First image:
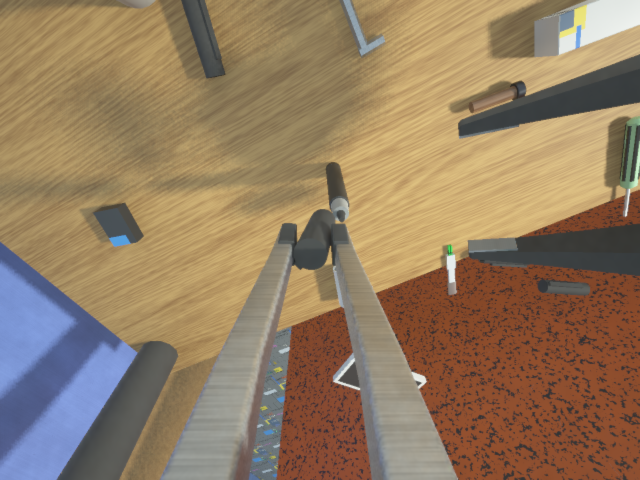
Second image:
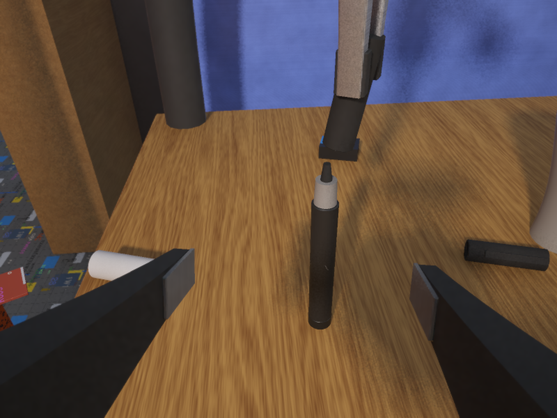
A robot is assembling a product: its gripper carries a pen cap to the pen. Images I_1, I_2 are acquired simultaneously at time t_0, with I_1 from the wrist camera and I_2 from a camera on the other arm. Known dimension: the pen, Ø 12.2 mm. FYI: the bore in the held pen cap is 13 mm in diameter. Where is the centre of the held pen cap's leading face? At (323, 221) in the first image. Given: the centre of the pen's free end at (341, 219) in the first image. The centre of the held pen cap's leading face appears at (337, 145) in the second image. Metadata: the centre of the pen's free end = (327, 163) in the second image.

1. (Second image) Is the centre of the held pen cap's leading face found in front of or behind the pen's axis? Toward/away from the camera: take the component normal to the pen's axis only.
Behind
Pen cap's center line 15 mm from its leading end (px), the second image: (345, 117)
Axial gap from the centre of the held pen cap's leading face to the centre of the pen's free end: 4.4 mm
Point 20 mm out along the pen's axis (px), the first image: (344, 234)
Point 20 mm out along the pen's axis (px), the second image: (328, 125)
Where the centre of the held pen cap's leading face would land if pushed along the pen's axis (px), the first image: (322, 218)
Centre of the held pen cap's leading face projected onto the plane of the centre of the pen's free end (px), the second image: (337, 153)
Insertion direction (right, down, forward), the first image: [-0.01, -0.49, 0.87]
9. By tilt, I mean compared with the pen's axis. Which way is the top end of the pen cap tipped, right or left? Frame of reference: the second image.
It's tipped right.
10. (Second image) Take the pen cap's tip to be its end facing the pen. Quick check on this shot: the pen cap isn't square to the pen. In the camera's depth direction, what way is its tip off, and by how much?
Toward the camera, 5°
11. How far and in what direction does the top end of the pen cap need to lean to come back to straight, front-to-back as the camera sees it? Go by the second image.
5° toward the camera
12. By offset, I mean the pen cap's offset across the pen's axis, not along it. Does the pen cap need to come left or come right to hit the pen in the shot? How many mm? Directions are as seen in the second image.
Left, 4.8 mm
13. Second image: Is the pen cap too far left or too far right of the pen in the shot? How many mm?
Right, 4.8 mm
